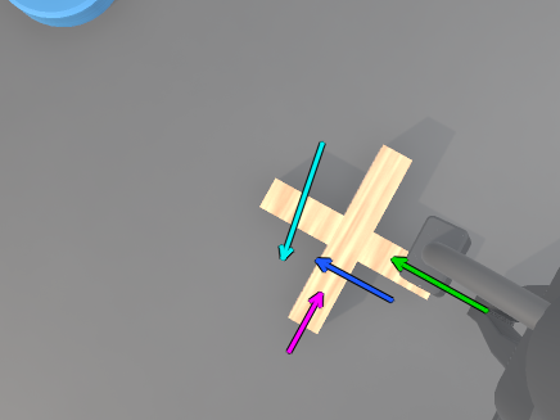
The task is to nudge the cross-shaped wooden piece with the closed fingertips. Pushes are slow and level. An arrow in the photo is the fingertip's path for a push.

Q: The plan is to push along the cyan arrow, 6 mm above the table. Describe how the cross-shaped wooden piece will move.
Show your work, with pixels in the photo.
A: The push goes from (322, 143) to (283, 257).
In the photo, it goes mostly down.
The center of mass is at (349, 238).
The push's line passes left of the center of mass.
Pushing down, left of the center of mass, turns it counterclockwise.
Answer: It slides, and turns counterclockwise by about 40° (seen from above).
